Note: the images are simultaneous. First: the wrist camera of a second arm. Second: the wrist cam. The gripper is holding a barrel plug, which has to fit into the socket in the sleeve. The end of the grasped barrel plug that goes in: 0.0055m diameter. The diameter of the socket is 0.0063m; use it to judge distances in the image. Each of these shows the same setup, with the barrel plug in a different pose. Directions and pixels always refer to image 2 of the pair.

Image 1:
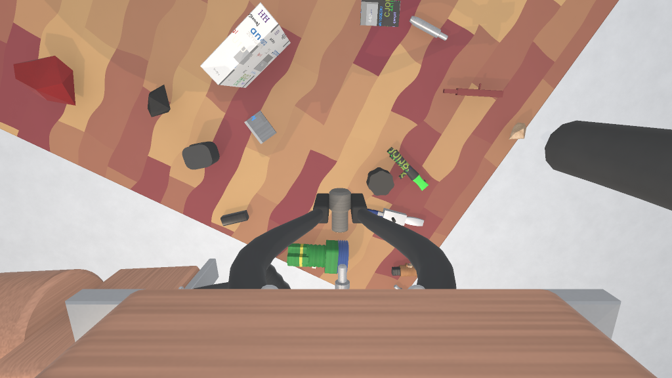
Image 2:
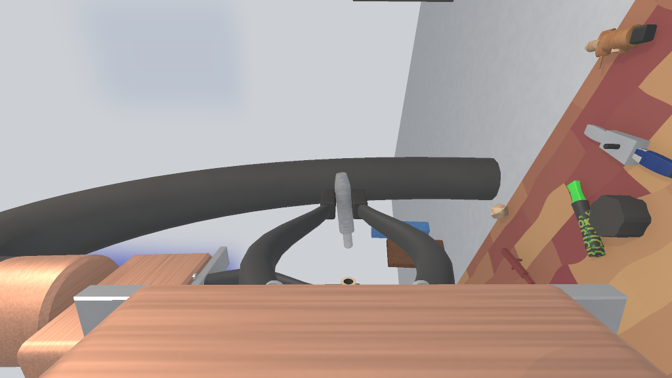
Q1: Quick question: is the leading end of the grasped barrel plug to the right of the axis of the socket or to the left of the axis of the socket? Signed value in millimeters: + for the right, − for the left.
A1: 0.0

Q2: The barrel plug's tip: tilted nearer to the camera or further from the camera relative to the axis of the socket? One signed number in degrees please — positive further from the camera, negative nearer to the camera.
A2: 0
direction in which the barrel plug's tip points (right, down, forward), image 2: [0.10, 0.94, 0.31]

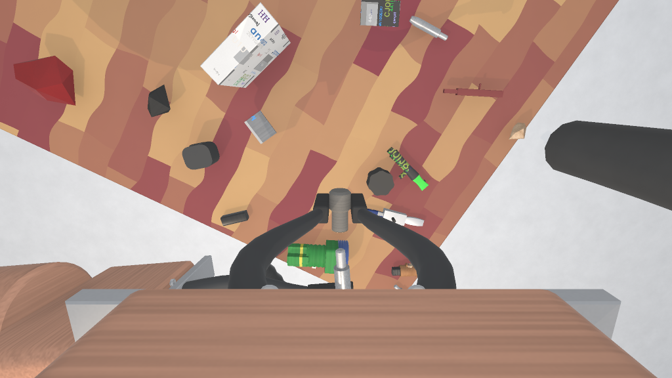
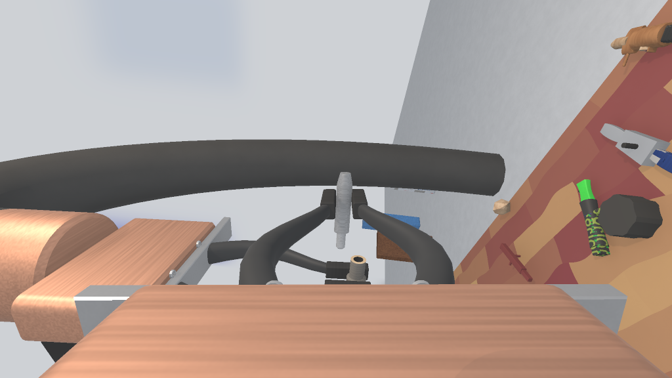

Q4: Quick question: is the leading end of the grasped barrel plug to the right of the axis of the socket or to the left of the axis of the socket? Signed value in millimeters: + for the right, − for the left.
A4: -11.8

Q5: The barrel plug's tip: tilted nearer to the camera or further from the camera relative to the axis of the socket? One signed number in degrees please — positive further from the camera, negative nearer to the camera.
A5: -4
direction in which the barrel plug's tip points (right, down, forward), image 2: [-0.06, 0.96, 0.28]

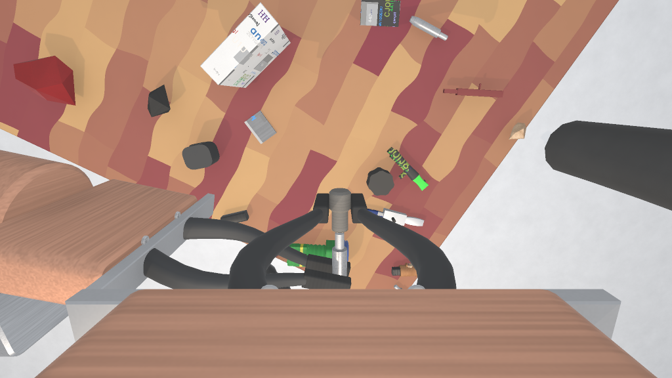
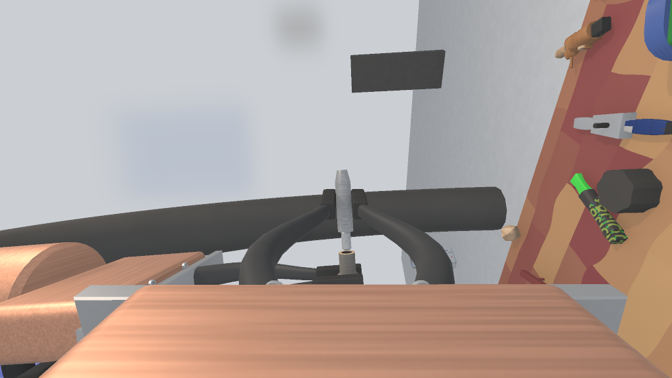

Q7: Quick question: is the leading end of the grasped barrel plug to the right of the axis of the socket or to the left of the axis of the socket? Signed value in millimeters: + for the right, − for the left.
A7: 0.1

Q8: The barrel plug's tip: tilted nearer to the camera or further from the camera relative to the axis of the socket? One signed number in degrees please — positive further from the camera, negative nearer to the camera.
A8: 0
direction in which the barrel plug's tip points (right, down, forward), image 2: [0.06, 1.00, 0.05]

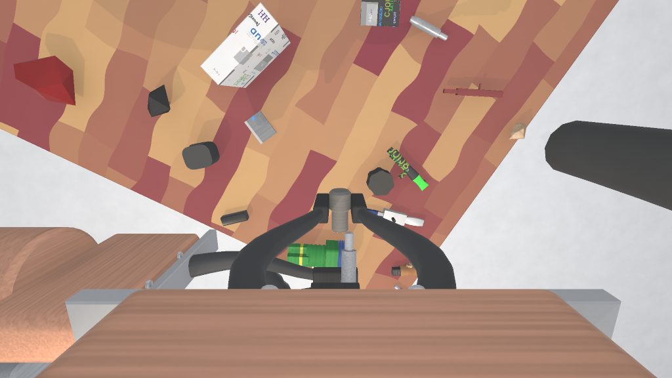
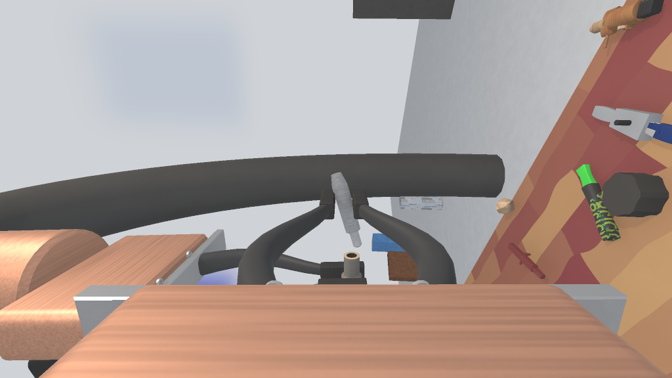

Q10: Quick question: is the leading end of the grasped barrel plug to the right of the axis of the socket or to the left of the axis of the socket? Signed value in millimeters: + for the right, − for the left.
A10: 3.7

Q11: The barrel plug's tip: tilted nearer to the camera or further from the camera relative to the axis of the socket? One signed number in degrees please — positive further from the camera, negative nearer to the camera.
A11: 2
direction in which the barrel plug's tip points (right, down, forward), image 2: [0.28, 0.92, 0.26]

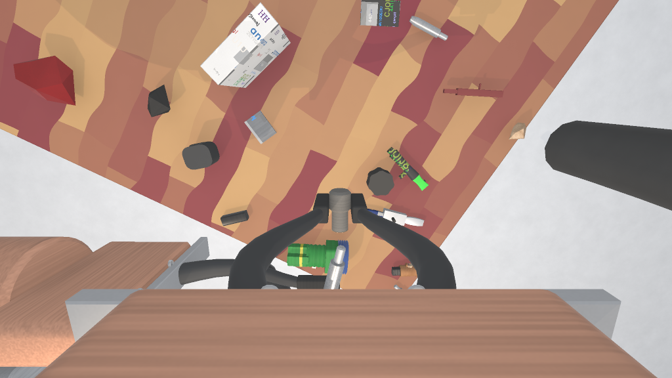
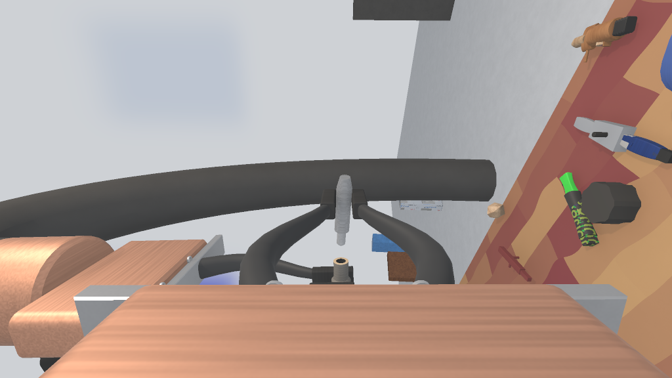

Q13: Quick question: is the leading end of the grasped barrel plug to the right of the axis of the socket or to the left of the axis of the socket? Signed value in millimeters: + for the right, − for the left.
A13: 0.0

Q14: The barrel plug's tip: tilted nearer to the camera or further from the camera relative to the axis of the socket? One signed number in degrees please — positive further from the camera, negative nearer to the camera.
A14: 13
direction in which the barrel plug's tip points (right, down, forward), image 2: [-0.05, 0.88, 0.47]
